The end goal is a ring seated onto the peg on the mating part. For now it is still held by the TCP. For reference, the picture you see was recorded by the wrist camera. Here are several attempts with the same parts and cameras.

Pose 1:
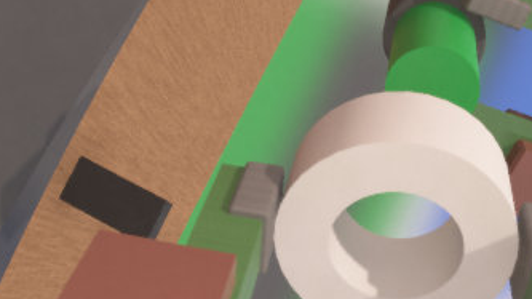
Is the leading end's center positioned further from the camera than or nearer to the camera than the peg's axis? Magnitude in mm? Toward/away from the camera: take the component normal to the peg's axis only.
Further, 11.2 mm
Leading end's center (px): x=399, y=189
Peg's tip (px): x=432, y=90
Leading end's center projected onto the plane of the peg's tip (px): x=405, y=135

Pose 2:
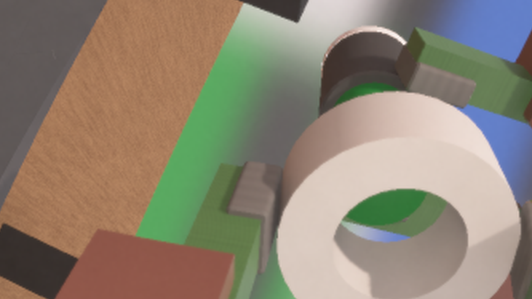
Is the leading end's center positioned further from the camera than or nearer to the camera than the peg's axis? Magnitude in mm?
Further, 0.5 mm
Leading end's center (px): x=390, y=191
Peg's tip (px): x=378, y=182
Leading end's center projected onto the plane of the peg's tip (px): x=389, y=184

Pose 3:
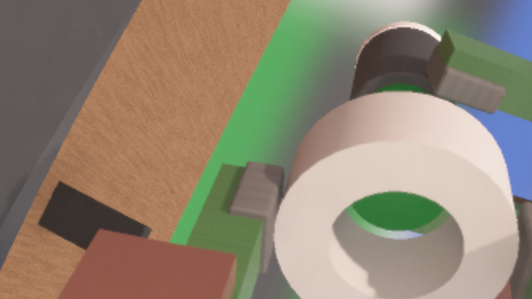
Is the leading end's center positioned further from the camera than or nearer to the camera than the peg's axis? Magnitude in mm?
Nearer, 0.8 mm
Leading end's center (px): x=399, y=190
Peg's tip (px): x=398, y=189
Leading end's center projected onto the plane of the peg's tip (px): x=399, y=185
